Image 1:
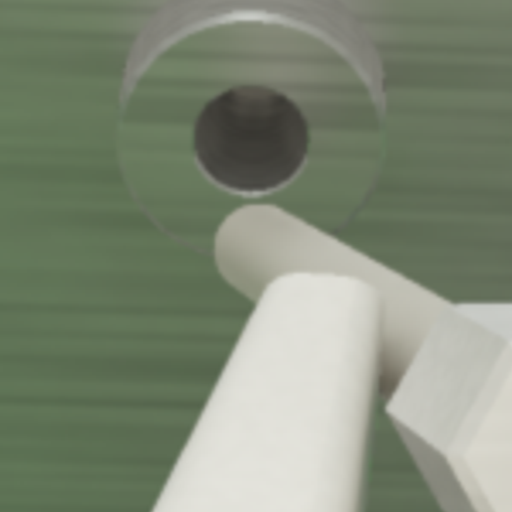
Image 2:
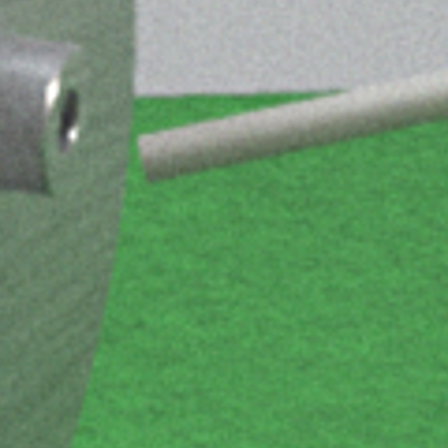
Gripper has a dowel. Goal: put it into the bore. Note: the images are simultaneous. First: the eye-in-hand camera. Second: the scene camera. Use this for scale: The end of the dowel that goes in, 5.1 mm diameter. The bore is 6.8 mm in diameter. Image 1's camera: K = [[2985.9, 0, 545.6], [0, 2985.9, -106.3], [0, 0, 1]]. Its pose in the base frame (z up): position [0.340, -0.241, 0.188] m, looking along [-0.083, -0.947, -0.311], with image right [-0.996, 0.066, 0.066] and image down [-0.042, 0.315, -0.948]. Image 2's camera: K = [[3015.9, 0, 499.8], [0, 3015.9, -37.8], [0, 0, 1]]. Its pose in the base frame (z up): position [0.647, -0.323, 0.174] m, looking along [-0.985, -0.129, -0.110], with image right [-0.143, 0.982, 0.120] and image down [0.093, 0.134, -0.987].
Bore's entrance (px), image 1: (251, 141)
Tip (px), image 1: (258, 248)
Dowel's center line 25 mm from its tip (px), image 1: (345, 304)
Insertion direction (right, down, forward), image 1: [-0.07, -0.32, 0.95]
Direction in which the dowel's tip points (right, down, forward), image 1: [-0.26, 0.00, 0.96]
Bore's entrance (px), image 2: (68, 121)
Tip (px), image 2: (143, 160)
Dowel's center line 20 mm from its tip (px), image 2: (329, 120)
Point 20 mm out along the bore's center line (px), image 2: (252, 148)
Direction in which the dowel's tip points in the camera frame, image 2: [-0.98, 0.21, -0.02]
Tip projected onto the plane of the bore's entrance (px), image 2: (67, 149)
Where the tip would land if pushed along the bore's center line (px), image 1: (261, 189)
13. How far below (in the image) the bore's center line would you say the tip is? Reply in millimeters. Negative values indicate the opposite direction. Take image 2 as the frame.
3
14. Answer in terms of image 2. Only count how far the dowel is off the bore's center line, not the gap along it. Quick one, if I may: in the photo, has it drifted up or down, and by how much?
Down, 3 mm
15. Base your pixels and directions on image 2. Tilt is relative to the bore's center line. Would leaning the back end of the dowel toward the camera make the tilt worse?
No
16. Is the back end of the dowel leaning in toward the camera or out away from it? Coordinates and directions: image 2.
away
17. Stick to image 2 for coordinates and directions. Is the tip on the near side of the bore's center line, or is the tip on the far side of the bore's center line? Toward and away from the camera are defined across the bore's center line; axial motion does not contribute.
Far side
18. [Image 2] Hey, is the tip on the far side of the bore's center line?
Yes
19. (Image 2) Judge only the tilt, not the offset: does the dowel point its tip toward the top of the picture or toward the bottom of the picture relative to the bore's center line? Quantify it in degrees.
20.5° down
